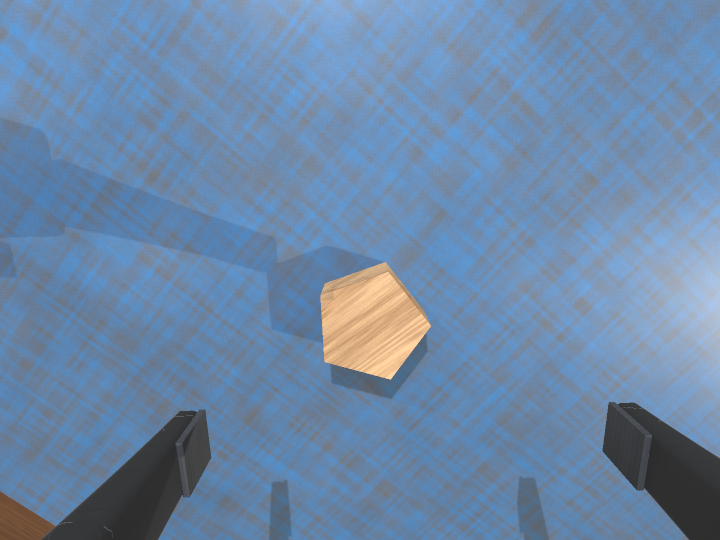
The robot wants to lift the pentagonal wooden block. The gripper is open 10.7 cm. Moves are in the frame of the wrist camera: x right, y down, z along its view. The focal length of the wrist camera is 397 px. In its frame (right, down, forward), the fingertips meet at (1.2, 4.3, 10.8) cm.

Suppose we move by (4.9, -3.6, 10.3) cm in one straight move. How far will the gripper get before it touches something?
About 6.8 cm
